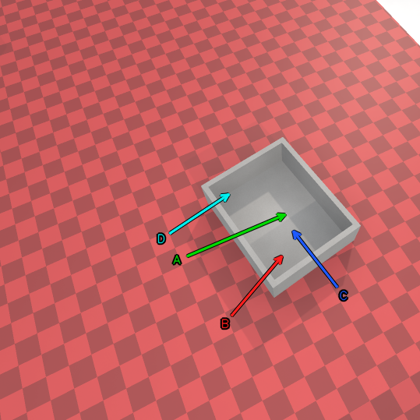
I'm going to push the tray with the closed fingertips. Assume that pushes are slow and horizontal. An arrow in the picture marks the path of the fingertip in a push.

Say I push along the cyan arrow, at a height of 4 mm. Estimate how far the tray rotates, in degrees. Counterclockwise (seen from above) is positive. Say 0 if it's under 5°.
-15

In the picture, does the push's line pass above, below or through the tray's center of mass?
Above it

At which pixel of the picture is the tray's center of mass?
(278, 215)

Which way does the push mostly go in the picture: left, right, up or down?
right

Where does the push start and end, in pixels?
From (170, 233) to (228, 194)
